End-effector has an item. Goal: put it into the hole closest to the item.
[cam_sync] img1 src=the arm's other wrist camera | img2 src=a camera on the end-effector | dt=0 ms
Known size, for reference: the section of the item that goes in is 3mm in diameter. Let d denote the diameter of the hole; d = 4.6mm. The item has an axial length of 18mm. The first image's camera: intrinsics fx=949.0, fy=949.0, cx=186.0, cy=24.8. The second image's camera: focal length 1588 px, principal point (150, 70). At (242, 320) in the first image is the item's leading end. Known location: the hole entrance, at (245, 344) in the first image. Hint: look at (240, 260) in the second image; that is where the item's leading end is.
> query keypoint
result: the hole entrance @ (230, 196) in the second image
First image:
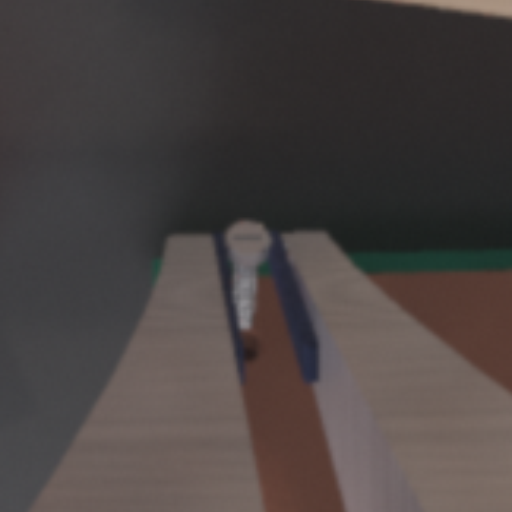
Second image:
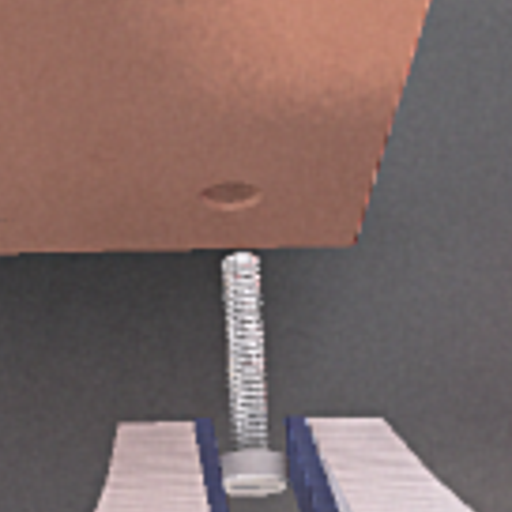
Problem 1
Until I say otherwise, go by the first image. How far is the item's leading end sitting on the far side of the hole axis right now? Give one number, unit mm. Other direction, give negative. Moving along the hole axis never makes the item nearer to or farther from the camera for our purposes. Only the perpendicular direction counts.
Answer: 0

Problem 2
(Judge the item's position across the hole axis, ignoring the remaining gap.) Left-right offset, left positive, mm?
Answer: 1 mm

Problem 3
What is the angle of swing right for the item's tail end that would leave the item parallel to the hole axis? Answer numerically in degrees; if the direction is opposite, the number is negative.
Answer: 0

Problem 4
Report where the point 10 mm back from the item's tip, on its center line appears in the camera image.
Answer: (245, 277)

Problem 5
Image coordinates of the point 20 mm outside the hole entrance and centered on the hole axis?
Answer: (250, 259)

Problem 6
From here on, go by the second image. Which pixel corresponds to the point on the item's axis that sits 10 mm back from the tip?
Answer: (247, 379)

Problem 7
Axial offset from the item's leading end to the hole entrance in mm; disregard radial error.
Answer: 5 mm

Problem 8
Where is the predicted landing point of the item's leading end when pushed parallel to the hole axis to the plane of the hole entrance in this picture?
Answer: (237, 198)

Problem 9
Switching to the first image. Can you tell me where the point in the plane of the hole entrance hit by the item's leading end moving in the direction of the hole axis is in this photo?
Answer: (241, 342)
